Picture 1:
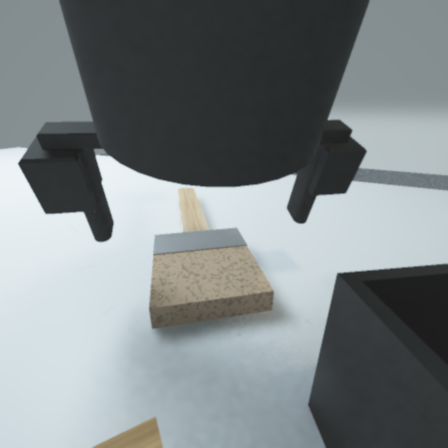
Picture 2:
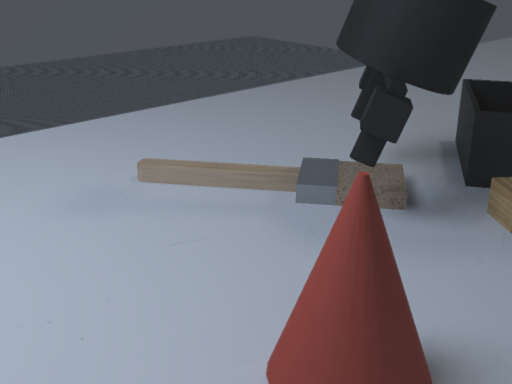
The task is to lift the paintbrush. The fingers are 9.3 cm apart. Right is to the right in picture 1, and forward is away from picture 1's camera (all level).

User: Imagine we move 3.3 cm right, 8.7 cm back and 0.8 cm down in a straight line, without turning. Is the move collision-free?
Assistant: No
